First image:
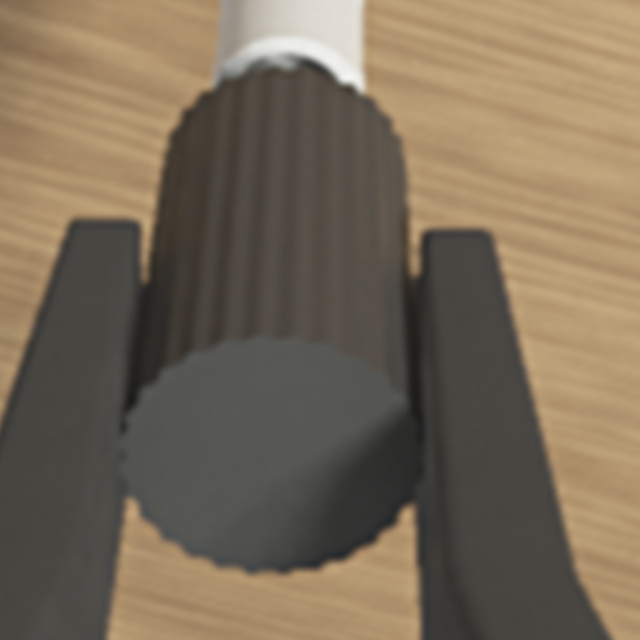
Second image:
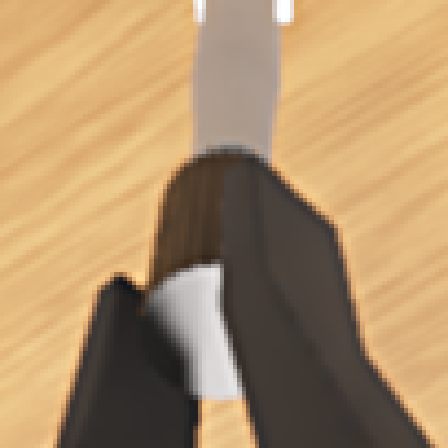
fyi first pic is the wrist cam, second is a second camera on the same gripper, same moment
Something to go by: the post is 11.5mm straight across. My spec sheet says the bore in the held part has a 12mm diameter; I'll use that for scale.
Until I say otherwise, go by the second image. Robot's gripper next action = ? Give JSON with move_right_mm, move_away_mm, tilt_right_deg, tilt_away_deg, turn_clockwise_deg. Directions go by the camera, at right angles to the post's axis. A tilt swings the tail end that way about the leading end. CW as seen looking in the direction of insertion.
{"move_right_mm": 0.2, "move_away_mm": 0.0, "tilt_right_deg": 0, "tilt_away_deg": 0, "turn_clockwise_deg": 0}

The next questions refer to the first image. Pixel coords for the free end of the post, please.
(286, 105)

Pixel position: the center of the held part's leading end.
(284, 169)

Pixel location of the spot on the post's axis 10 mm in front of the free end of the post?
(283, 181)

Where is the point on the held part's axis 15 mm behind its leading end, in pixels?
(278, 302)

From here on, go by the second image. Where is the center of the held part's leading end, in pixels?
(227, 210)

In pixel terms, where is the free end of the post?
(230, 181)

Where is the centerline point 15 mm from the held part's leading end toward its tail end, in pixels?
(223, 269)

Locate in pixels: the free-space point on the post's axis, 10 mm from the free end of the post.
(228, 216)

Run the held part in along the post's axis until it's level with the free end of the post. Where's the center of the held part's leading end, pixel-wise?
(229, 181)

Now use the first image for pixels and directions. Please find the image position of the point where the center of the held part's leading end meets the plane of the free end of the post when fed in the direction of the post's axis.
(287, 107)

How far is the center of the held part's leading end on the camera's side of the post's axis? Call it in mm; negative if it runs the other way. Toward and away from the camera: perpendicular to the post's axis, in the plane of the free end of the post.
-0.1

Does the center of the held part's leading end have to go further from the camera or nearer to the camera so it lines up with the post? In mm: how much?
0.1 mm nearer
